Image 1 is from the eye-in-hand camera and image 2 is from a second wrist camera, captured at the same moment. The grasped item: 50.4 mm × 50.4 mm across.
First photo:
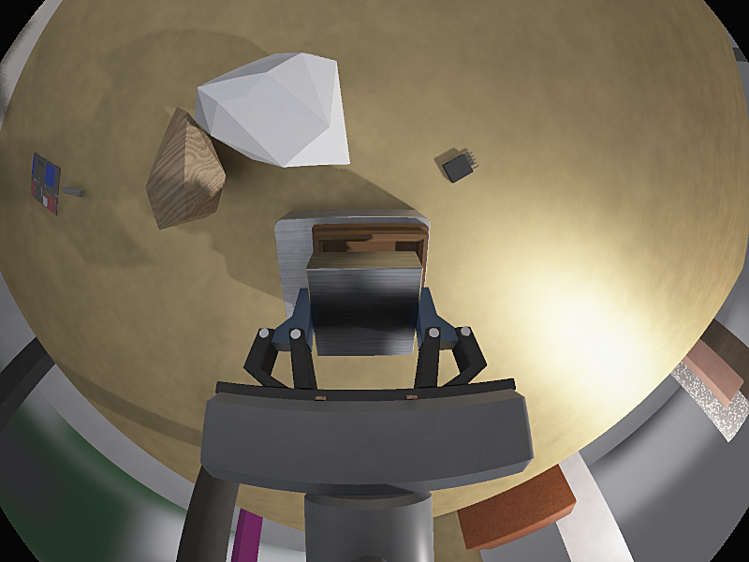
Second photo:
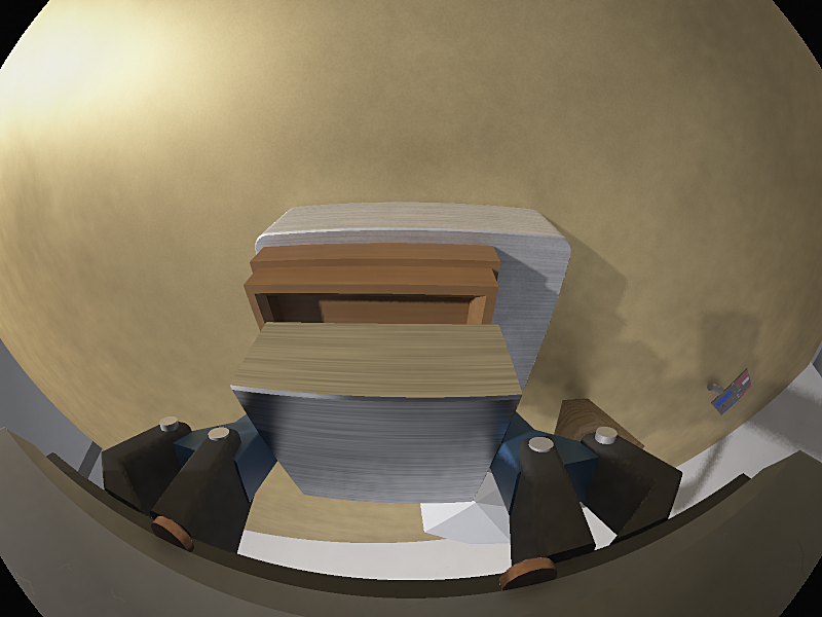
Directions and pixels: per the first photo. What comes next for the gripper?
Tilt the grasped item's rear end 3 degrees toward the camera, pivoting on its leading end. Move the grasped item 4.3 mm right. Then slide it straight in.
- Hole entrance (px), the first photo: (371, 287)
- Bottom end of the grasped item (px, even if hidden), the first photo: (364, 295)
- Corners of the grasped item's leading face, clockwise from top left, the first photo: (314, 252), (413, 252), (406, 331), (322, 332)
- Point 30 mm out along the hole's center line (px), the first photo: (374, 315)
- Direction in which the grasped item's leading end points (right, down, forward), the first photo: [-0.05, -0.48, 0.88]
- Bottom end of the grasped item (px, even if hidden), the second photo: (384, 399)
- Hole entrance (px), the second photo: (372, 375)
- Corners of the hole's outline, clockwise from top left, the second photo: (262, 300), (476, 302), (453, 424), (309, 417)
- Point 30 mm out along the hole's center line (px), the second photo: (358, 474)
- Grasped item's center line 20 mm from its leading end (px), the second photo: (378, 468)
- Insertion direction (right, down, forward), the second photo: [0.03, -0.61, 0.79]
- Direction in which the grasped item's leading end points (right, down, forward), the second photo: [0.01, -0.57, 0.82]
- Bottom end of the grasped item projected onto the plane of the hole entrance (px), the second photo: (387, 374)
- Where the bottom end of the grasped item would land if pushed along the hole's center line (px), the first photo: (363, 288)
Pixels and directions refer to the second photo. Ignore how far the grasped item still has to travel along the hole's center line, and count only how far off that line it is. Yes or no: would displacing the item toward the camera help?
No
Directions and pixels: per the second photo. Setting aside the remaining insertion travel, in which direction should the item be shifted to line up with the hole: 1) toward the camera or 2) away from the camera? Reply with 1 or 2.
2
